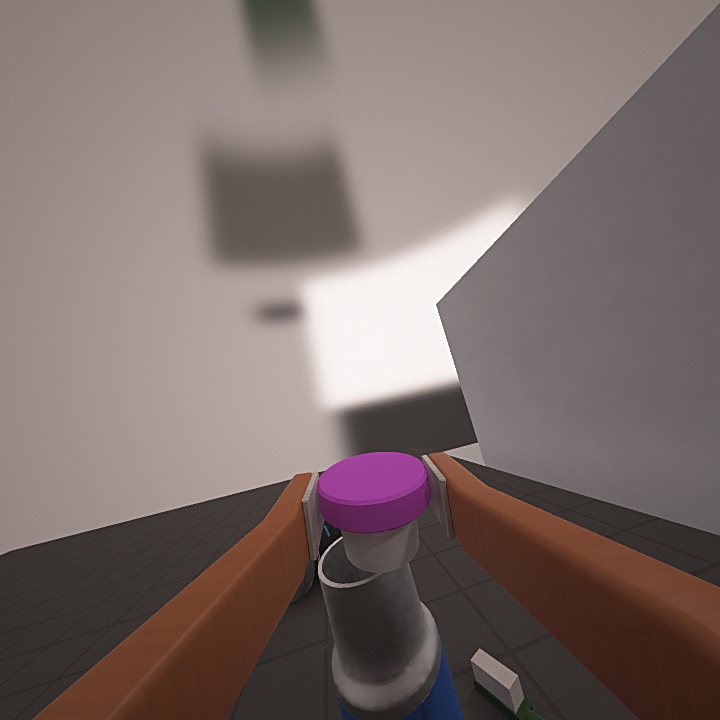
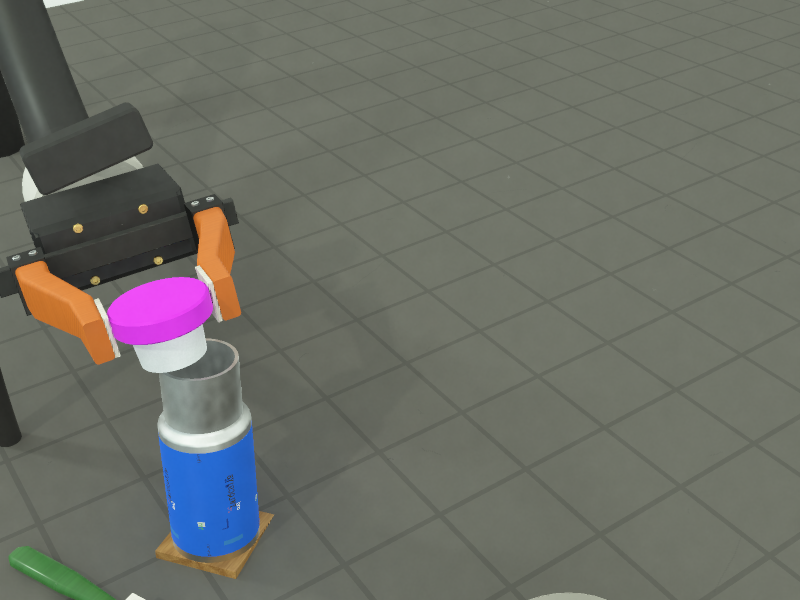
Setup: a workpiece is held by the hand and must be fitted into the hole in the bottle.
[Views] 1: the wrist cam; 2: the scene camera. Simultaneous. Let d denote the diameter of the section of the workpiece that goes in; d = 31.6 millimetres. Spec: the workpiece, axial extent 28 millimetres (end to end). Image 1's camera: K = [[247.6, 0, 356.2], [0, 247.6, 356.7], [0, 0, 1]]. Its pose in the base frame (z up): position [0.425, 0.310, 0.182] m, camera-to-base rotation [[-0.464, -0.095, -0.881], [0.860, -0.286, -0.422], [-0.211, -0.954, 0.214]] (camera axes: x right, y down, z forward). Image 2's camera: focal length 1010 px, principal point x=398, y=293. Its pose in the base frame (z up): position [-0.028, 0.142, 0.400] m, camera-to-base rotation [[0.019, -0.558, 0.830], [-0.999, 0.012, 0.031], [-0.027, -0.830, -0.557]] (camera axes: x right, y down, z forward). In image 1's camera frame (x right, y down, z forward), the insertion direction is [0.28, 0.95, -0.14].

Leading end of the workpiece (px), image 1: x=381, y=541
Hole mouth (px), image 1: x=360, y=551
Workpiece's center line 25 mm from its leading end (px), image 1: x=372, y=478
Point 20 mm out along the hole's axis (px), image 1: x=346, y=501
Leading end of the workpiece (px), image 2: x=174, y=355
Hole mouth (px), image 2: x=198, y=358
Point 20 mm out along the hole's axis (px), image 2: x=194, y=319
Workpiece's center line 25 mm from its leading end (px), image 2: x=159, y=305
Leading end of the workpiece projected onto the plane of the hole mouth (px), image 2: x=174, y=360
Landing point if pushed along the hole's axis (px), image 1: x=383, y=548
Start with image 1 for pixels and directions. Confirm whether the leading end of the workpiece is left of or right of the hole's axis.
Right
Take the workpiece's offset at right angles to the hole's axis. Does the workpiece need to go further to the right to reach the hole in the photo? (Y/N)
N
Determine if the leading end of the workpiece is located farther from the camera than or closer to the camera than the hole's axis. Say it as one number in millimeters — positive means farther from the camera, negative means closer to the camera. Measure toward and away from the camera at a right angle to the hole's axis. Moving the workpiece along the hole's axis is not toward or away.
-4.3
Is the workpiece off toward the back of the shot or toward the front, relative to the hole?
Toward the front
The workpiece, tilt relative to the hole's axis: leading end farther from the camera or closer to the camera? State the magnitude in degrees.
Farther, 7°
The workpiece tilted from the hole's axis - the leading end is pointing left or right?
Left
